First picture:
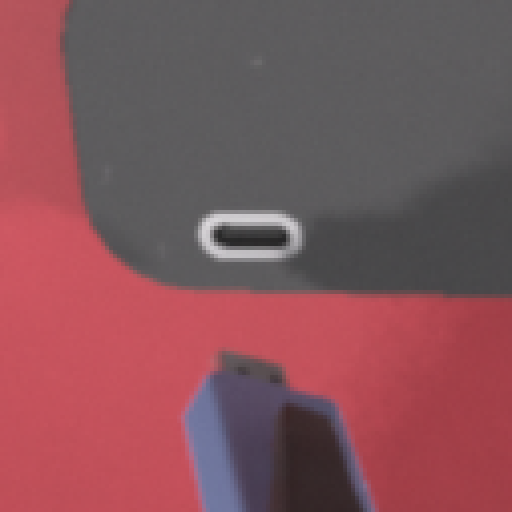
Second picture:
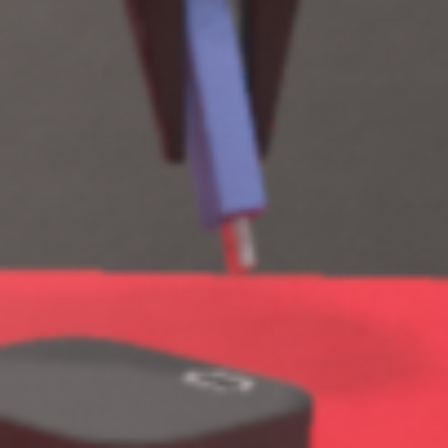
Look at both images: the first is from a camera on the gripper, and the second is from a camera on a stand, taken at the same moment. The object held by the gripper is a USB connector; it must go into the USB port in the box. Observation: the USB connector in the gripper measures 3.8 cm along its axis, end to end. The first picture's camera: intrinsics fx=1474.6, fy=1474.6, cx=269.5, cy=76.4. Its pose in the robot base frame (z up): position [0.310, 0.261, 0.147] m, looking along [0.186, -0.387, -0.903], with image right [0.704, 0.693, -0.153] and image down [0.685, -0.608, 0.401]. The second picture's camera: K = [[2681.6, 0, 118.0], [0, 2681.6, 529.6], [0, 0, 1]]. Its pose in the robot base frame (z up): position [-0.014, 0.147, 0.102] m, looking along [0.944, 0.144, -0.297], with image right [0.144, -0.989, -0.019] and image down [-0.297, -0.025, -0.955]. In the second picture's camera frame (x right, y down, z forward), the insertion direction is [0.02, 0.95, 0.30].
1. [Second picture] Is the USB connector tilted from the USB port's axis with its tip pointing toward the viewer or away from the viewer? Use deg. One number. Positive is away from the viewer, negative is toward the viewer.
-17
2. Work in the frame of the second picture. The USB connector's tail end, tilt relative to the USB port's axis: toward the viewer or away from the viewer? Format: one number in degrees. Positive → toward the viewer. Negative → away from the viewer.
-17
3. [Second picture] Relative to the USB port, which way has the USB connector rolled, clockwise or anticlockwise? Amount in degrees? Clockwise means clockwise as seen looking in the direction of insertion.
29° clockwise
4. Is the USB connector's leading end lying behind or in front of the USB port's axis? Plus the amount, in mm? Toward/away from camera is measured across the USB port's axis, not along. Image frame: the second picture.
5.6 mm behind
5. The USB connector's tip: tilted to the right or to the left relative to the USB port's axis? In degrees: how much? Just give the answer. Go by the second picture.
10° right
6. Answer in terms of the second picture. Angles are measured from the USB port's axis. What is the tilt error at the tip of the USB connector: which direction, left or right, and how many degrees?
Right, 10°
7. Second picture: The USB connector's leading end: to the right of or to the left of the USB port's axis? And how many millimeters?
3.5 mm right
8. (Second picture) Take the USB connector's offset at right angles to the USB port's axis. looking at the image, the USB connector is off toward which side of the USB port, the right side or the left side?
the right side
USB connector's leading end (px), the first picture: [248, 364]
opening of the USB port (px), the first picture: [250, 236]
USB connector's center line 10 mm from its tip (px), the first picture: [266, 429]
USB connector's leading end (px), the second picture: [242, 269]
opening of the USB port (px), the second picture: [218, 381]
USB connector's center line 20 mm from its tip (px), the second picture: [217, 130]
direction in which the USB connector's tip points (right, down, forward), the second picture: [0.18, 0.98, -0.01]
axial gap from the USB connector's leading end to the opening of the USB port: 14.7 mm
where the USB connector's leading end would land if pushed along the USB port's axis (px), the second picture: [242, 371]
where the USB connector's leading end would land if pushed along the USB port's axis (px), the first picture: [270, 286]
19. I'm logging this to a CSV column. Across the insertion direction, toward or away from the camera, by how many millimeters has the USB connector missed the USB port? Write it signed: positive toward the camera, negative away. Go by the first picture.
-5.4
